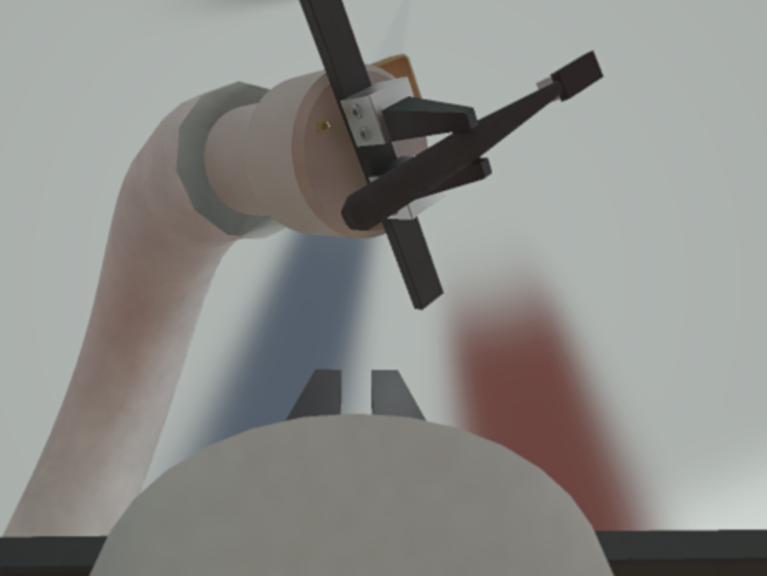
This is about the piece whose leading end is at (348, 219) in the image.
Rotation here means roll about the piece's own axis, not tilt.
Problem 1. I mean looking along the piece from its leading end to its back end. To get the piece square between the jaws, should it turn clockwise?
Yes
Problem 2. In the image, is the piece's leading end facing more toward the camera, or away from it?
Toward
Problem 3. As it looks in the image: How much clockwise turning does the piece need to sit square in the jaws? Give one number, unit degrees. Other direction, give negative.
12
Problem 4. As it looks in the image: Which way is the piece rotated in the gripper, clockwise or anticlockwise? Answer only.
Anticlockwise
